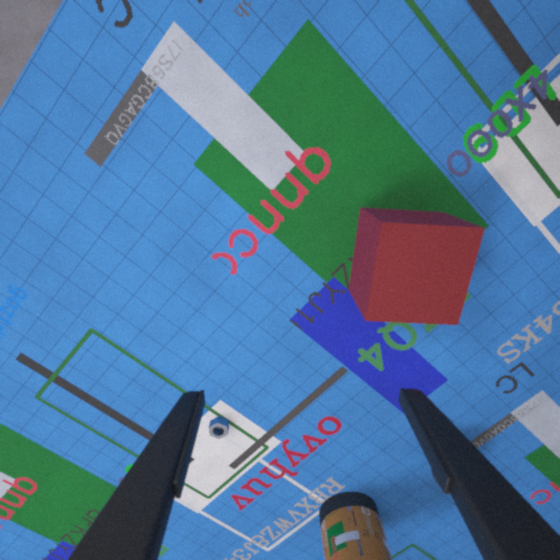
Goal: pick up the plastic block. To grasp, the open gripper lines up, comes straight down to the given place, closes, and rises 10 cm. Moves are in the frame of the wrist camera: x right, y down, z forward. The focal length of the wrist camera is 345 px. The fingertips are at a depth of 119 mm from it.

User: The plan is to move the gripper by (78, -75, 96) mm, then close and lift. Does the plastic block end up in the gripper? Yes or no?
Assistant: Yes

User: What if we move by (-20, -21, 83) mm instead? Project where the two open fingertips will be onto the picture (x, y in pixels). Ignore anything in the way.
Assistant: (201, 312) and (316, 312)

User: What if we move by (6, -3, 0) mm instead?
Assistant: (222, 386) and (416, 384)

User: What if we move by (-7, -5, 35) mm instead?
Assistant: (206, 358) and (357, 357)

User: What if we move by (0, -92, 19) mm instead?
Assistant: (215, 148) and (382, 148)
